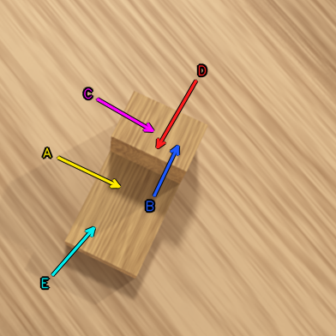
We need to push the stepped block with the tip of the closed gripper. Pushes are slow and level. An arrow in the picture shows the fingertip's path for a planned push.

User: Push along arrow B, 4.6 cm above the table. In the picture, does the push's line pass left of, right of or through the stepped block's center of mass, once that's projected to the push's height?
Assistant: Right of it

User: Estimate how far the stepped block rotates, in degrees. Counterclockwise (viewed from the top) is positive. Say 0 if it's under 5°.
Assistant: 12
